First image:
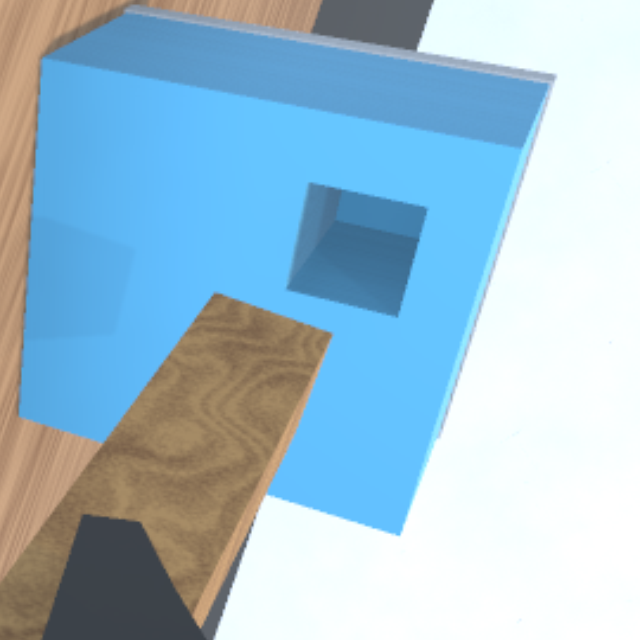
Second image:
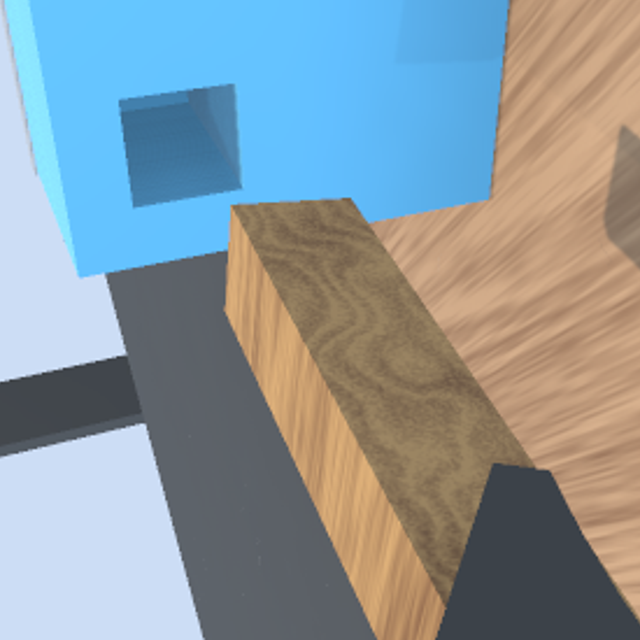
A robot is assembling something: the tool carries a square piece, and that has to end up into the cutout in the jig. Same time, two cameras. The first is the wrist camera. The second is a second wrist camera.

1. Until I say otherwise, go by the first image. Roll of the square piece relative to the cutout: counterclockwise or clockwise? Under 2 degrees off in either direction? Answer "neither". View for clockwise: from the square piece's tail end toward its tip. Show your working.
Across its tip, its midline runs from (205, 343) to (310, 381)
Matched to the cutout, that would run from (203, 348) to (311, 376)
So it's rolled about 7° clockwise
So: clockwise

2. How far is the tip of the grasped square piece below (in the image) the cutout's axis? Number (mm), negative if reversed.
+2.4

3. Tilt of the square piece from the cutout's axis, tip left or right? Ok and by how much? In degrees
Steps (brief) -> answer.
Tip at (256, 362)
30 mm back along its center line: (191, 471)
If it were straight, that would be at (183, 469)
The difference has a component of 8.8 px right
At about 8.27 px/mm, that's 8.8 / 8.27 = 1.1 mm
Its tail end leans asin(1.1 / 30) = 2° that way, so its tip points left
So: left, 2 degrees

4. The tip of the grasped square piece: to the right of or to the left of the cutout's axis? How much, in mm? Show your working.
Tip at (256, 362), cutout at (353, 250)
Gap along the axis ≈ 39.3 mm
Pushed straight in, it lands at (327, 260)
Its miss has a component of 24.0 px left
Scale that way ≈ 6.26 px/mm
Offset = 24.0 / 6.26 = 3.8 mm
So: left, 3.8 mm

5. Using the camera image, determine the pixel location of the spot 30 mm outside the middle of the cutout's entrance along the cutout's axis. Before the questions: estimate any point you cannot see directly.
(304, 325)

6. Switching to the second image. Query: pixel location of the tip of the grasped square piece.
(285, 252)

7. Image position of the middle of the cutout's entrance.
(184, 146)

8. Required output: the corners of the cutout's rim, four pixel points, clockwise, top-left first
(118, 99), (237, 82), (244, 188), (133, 208)

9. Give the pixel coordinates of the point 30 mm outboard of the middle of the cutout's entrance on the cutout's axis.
(240, 240)

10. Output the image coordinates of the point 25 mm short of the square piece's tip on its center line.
(346, 359)

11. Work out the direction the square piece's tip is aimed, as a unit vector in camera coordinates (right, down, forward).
[-0.37, -0.62, 0.69]

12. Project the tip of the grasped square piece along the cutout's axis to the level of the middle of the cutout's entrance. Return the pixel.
(205, 128)
